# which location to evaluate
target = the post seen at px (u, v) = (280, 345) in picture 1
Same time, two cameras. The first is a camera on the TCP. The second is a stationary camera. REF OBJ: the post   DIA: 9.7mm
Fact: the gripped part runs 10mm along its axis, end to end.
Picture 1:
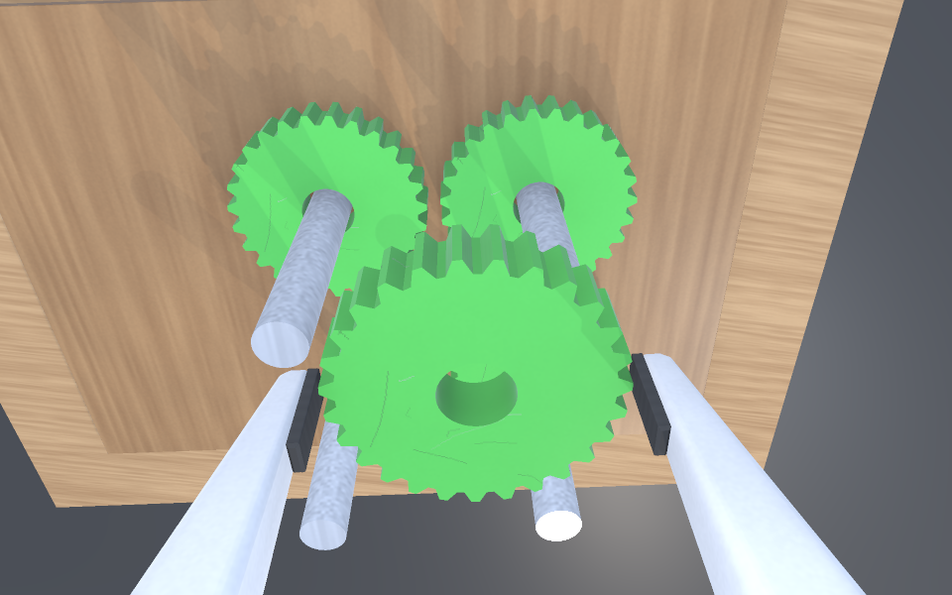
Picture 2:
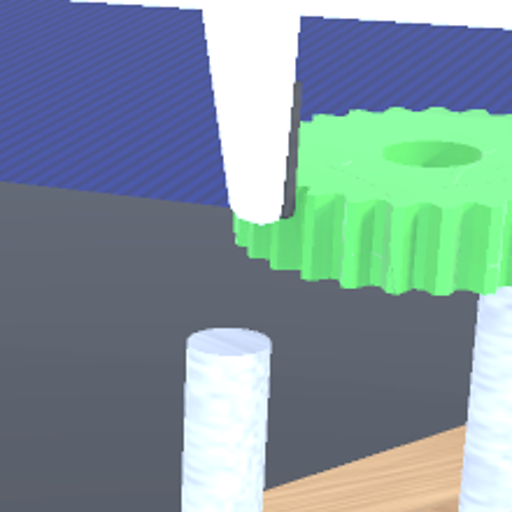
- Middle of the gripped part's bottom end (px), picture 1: [474, 353]
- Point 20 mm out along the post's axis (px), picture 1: [249, 429]
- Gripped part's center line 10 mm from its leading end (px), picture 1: [476, 394]
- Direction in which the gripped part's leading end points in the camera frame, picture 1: [-0.03, -0.54, 0.84]
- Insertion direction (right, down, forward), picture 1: [-0.03, -0.54, 0.84]
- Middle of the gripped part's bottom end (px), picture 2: [424, 235]
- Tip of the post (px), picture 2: [228, 341]
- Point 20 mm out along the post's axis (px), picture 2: [236, 175]
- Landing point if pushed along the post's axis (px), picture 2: [420, 281]
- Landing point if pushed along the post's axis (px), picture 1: [473, 331]

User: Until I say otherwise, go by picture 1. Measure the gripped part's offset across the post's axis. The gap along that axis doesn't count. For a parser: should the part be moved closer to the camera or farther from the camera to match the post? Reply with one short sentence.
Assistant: It should be moved farther from the camera.

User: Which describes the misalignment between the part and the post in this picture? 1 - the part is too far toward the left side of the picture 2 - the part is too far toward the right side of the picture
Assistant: 2

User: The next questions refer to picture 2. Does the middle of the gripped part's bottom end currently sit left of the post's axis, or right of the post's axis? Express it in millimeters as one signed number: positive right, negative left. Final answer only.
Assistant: +21.9

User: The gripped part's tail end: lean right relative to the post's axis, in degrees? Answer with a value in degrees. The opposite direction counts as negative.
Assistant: 0.0
